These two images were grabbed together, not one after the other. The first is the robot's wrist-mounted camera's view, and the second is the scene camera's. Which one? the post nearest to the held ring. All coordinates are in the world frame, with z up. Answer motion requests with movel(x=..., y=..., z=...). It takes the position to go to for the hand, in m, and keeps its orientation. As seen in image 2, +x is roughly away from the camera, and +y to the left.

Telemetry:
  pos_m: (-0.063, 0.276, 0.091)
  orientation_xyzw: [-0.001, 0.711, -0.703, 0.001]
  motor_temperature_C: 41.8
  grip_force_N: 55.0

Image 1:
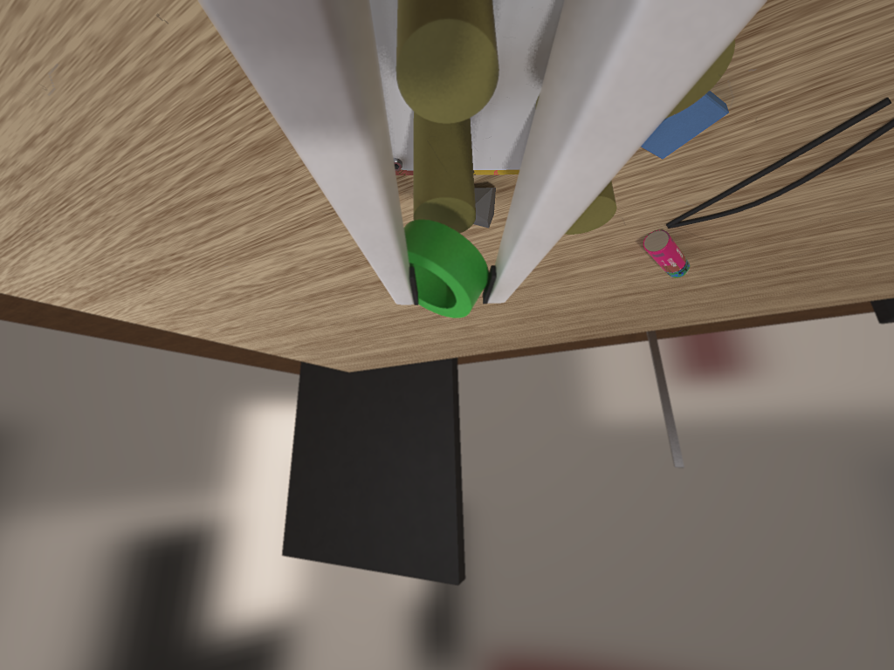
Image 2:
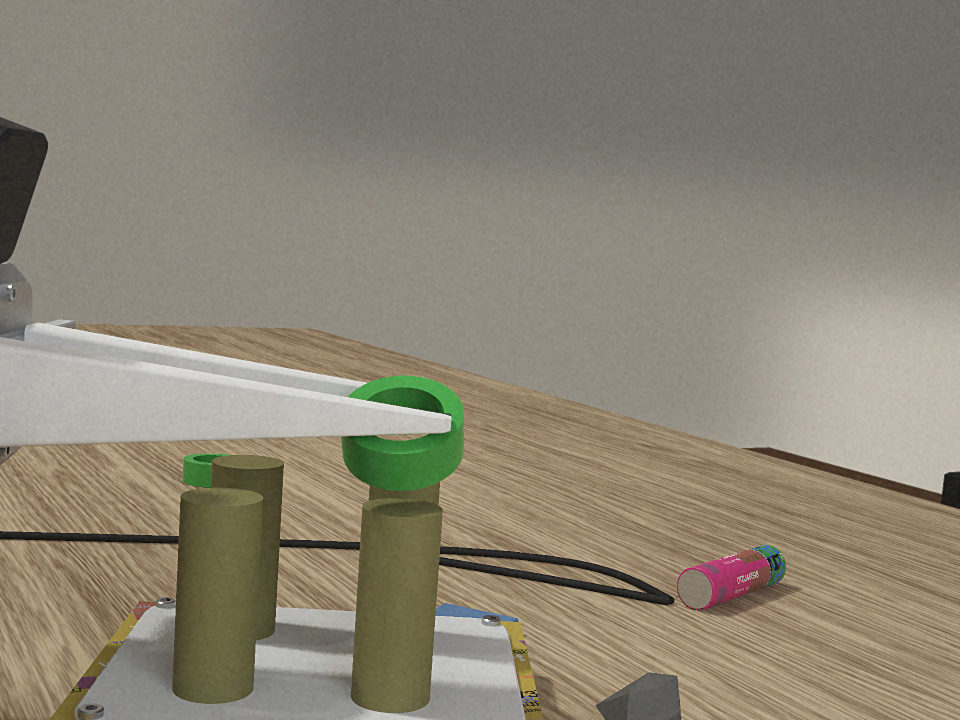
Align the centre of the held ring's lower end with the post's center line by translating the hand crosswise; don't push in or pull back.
movel(x=-0.063, y=0.275, z=0.091)

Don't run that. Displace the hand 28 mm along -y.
movel(x=-0.063, y=0.248, z=0.091)
